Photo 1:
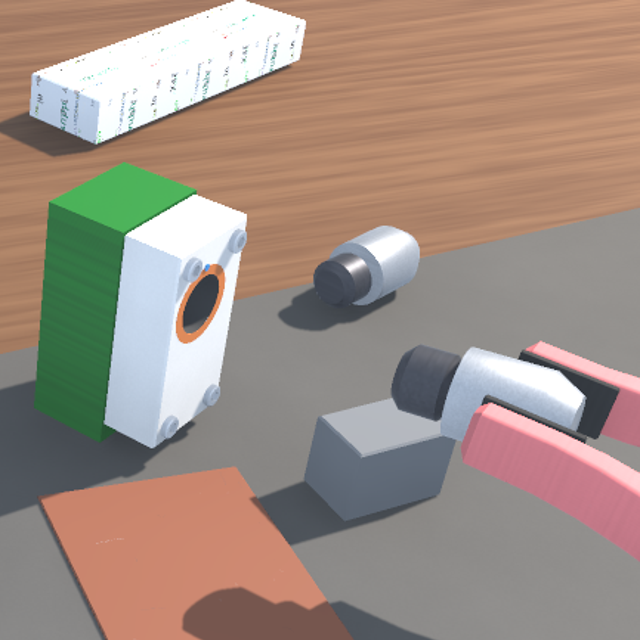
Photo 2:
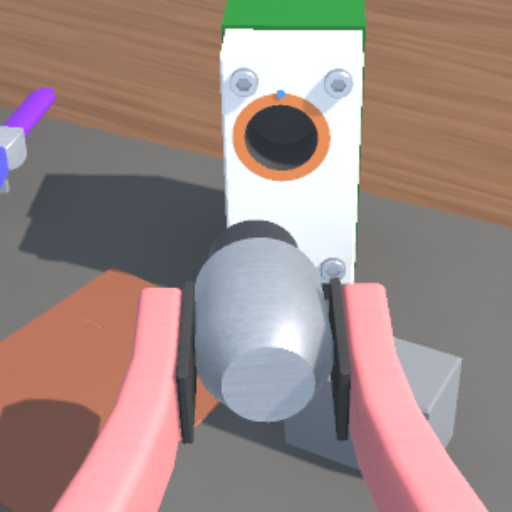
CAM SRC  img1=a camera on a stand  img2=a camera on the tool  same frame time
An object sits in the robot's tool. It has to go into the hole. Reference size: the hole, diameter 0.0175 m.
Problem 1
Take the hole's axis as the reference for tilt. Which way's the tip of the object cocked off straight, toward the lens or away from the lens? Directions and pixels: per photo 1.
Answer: Toward
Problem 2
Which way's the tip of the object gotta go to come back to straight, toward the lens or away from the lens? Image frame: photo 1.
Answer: Away
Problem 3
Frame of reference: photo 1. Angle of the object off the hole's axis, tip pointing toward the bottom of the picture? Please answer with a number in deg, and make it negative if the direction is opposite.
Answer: 7
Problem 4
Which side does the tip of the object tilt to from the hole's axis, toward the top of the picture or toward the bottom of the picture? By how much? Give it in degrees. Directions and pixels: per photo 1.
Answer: down, 7 deg
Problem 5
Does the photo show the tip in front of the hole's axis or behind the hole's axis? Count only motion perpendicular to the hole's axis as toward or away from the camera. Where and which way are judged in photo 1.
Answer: in front
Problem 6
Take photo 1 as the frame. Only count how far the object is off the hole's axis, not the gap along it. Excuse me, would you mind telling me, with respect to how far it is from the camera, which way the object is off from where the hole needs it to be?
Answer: Too near the camera
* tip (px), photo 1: [400, 374]
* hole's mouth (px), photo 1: [200, 304]
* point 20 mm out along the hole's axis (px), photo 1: [264, 331]
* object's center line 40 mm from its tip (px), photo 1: [571, 425]
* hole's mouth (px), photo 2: [281, 138]
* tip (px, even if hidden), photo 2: [253, 253]
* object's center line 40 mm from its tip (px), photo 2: [268, 383]
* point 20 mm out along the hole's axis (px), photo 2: [277, 180]
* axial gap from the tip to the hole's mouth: 58.8 mm
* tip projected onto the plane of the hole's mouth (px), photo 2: [269, 113]
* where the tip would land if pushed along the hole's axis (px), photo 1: [198, 287]
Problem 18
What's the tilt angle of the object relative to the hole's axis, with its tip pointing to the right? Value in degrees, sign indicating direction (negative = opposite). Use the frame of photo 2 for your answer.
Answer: -6
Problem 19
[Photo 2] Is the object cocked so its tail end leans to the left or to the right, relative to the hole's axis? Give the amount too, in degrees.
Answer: right, 6 deg
